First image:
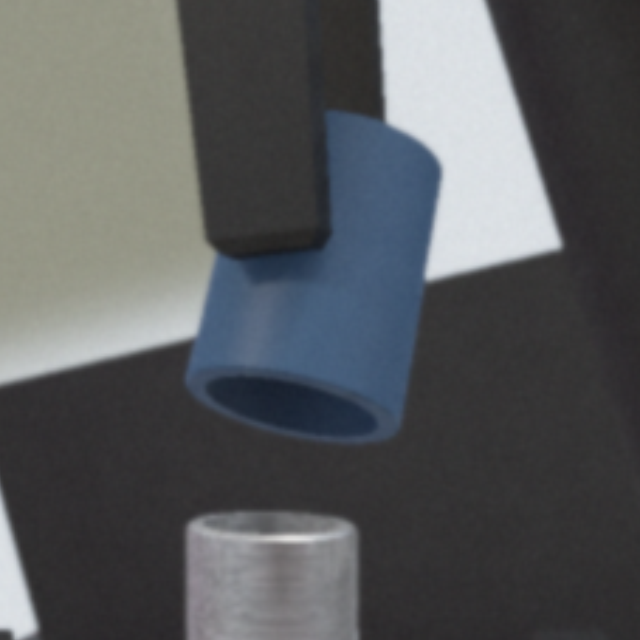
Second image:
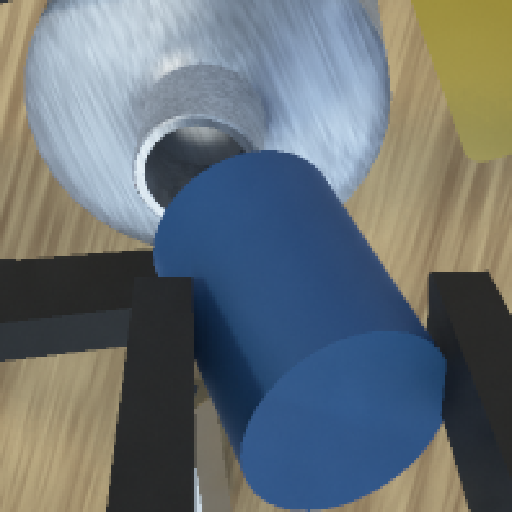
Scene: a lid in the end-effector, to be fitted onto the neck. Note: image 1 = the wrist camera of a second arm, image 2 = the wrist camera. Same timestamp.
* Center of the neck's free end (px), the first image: (271, 524)
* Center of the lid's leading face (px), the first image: (290, 407)
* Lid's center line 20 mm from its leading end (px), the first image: (323, 246)
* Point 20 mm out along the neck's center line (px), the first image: (270, 336)
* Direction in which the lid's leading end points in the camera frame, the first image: [-0.24, 0.89, -0.39]
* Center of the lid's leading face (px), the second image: (244, 229)
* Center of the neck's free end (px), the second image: (198, 174)
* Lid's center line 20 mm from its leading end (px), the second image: (306, 343)
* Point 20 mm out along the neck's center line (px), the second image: (188, 265)
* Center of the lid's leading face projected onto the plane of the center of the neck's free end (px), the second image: (246, 177)
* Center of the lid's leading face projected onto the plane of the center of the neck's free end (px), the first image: (291, 515)

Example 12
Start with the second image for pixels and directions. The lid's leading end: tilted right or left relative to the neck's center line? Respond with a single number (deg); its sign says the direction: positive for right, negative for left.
-22

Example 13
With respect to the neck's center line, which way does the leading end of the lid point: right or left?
Left

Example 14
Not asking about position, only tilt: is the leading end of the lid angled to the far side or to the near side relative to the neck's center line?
Near side

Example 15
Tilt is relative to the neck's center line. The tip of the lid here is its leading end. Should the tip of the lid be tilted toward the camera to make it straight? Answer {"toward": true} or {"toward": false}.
{"toward": false}

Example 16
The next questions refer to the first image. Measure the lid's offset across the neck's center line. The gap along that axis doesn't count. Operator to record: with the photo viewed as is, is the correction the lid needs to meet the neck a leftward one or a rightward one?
Leftward

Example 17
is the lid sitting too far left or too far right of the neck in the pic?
too far right
